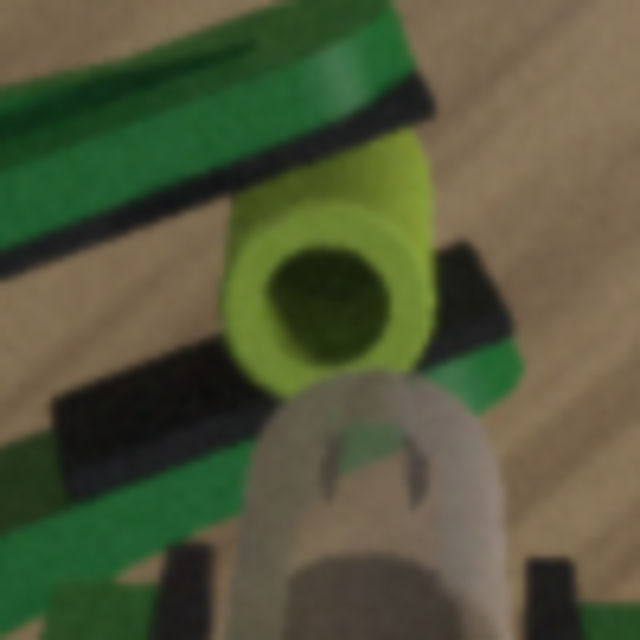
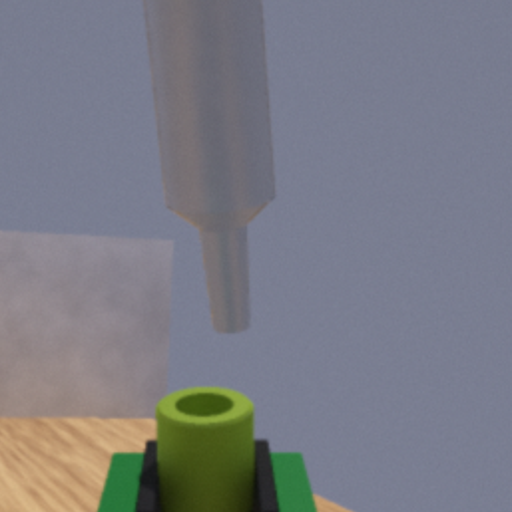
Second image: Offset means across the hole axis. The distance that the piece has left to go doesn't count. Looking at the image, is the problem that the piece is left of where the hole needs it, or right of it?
It's right of it.
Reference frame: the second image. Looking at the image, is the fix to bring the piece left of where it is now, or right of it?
The fix is to bring it left.
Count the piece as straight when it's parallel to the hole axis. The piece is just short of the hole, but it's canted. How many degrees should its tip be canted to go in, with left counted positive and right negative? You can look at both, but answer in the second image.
+4°
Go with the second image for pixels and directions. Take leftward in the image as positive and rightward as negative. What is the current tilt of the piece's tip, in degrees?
-4°
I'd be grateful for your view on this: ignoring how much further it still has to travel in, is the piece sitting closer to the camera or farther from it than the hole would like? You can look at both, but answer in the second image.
farther
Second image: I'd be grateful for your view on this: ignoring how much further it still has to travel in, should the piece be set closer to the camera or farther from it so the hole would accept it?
closer
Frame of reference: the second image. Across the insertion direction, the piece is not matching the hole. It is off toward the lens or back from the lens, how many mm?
Back from the lens, 1.8 mm.
